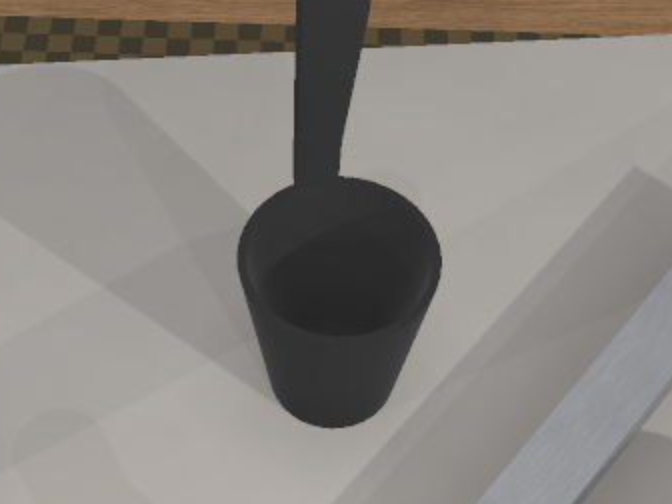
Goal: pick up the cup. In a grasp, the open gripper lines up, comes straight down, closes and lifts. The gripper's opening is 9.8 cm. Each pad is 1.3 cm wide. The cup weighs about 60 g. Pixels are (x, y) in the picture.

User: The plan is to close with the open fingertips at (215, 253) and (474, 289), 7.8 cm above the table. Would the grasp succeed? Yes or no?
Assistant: Yes
